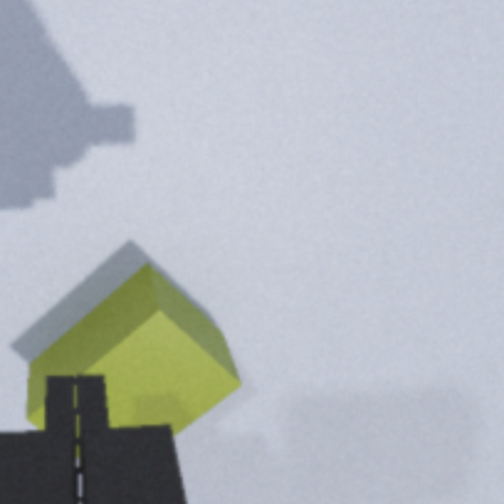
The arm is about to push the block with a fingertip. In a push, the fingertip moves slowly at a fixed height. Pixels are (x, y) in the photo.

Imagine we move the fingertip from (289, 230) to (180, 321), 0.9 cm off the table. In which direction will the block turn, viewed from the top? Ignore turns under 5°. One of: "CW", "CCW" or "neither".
neither
